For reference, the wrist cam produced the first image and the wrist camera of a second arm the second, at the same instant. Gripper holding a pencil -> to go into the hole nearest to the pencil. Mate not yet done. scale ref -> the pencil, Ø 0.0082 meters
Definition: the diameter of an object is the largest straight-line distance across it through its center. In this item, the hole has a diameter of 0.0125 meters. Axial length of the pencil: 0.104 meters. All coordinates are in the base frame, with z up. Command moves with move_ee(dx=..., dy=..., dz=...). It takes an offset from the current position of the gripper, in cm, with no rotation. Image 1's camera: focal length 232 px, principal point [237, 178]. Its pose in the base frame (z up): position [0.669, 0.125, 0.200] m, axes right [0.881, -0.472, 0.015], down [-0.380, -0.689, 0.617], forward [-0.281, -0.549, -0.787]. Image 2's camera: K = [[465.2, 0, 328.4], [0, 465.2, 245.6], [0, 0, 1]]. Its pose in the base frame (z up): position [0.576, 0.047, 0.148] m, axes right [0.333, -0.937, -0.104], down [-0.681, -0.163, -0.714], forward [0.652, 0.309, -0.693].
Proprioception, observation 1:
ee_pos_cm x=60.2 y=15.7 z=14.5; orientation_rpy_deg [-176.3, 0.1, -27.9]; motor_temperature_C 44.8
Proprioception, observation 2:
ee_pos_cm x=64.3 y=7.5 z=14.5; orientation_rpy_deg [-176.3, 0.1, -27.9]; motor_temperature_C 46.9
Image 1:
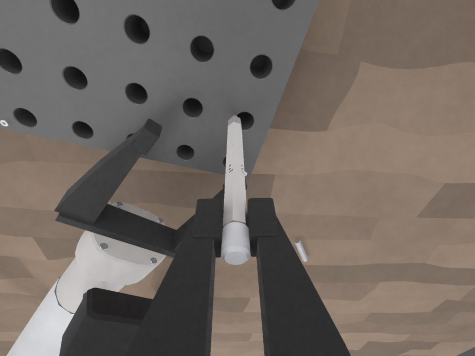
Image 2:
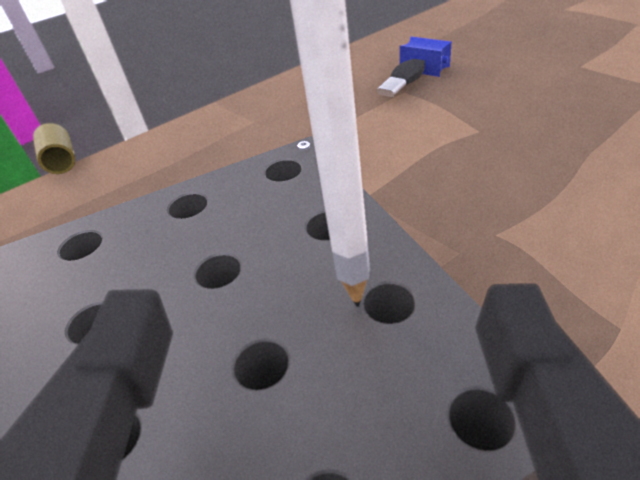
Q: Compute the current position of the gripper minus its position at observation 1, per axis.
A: x=4.1 y=-8.2 z=0.0
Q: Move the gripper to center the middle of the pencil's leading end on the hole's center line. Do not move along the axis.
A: move_ee(dx=0.3, dy=-0.7, dz=0.0)
